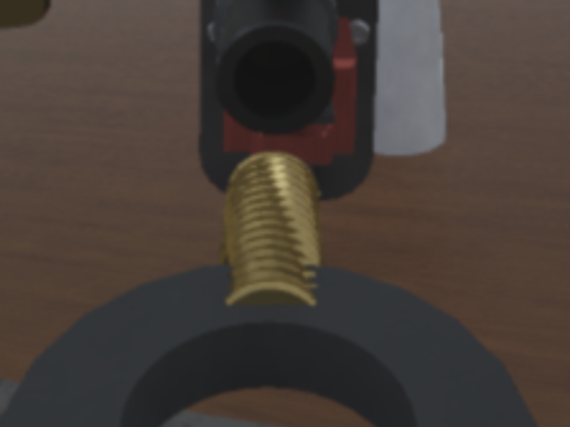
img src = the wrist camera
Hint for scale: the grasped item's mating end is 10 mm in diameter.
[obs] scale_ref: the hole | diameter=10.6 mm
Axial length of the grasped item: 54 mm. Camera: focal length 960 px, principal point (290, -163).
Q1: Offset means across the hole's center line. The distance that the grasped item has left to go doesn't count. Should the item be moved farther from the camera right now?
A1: No

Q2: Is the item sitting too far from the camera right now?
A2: Yes
